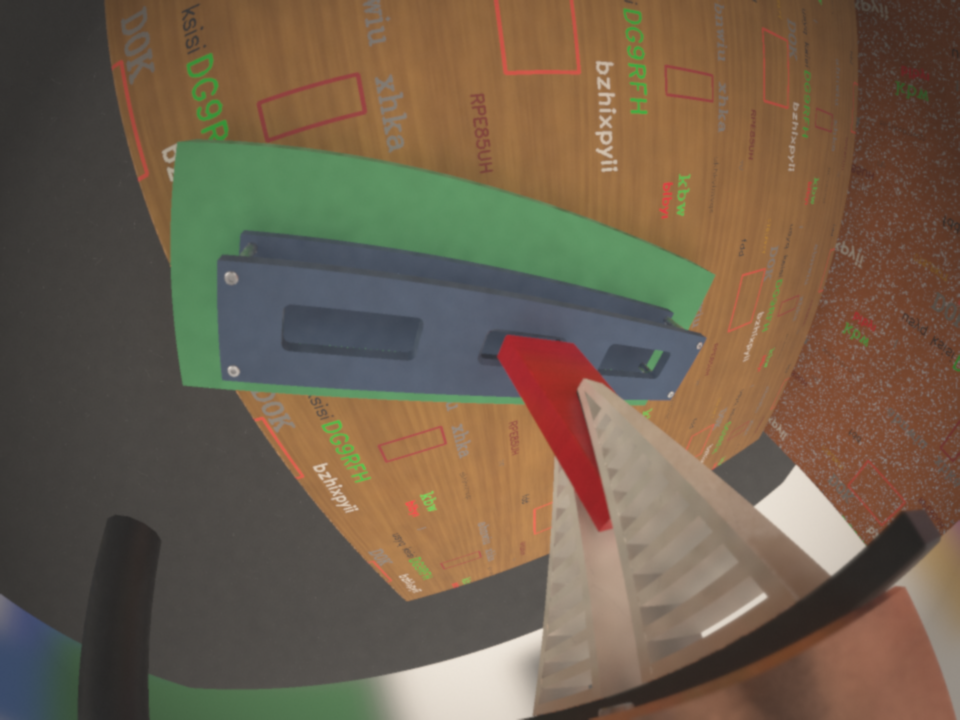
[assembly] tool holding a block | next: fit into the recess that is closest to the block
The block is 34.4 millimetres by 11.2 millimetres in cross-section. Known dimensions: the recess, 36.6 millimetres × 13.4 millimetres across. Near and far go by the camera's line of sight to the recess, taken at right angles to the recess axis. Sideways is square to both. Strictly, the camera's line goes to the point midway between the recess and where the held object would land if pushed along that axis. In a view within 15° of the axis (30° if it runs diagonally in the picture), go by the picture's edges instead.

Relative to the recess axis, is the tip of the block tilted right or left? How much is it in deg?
2° right
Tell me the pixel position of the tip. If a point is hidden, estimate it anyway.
[537, 350]
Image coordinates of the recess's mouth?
[524, 351]
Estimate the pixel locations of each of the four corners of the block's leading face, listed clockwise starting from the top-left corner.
[506, 334], [575, 343], [564, 364], [496, 358]
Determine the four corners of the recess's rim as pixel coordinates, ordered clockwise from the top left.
[490, 332], [564, 341], [553, 366], [480, 360]
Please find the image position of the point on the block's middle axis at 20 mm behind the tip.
[559, 380]
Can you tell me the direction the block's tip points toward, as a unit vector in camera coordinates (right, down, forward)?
[-0.31, -0.58, 0.75]
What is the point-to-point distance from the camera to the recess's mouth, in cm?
16.2 cm
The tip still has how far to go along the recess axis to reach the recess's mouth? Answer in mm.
5 mm
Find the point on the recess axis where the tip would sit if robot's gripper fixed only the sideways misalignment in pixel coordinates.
[529, 357]
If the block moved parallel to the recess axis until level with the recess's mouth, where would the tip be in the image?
[532, 344]
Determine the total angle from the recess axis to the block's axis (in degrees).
2
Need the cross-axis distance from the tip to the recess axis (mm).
5
